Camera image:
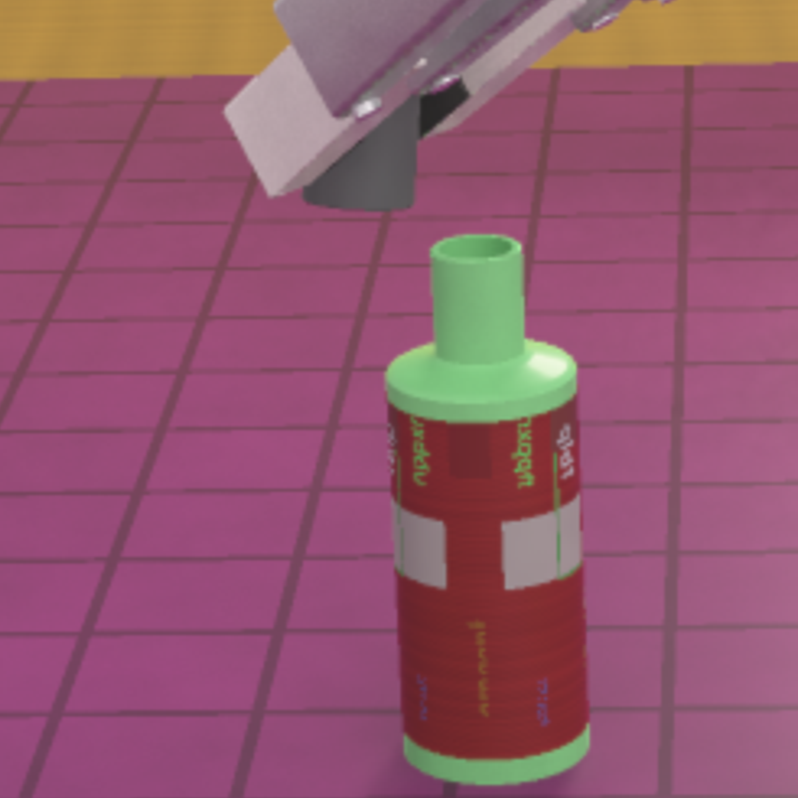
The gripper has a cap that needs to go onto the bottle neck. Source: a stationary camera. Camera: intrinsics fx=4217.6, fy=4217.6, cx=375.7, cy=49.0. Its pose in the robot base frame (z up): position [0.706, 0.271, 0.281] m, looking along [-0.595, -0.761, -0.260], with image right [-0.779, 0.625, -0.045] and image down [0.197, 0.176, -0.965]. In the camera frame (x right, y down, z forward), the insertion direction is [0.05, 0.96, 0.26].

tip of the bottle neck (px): [475, 247]
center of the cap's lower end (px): [357, 203]
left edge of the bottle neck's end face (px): [430, 249]
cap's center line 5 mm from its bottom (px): [359, 171]
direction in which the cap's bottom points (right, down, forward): [-0.05, 0.99, 0.10]
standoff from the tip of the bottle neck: 2 mm
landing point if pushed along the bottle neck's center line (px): [358, 213]
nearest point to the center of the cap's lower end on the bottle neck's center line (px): [475, 236]
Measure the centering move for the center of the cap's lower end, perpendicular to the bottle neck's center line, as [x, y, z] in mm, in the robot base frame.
[-1.6, 27.0, 0.0]
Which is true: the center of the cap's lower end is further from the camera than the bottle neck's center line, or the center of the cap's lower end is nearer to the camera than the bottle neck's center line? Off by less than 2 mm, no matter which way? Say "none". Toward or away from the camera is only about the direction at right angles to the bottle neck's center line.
further
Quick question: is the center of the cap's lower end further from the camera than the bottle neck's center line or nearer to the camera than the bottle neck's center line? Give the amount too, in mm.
further, 20 mm
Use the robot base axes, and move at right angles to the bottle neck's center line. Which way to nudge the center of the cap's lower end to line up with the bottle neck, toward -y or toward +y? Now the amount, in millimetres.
+y, 27 mm
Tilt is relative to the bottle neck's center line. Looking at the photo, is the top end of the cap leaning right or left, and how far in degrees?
Right, 6°
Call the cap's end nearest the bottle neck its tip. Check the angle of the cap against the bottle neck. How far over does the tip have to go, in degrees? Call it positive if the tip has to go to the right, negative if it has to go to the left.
+6°
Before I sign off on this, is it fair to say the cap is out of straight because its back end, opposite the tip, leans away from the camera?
Yes
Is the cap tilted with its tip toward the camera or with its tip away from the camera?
It's tilted 10° with its tip toward the camera.
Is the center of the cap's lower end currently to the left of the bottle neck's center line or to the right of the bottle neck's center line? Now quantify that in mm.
left, 18 mm
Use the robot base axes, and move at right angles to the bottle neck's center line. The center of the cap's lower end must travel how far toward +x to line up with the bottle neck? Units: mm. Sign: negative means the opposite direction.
-2
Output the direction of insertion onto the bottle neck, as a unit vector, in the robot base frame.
[0.00, 0.00, -1.00]
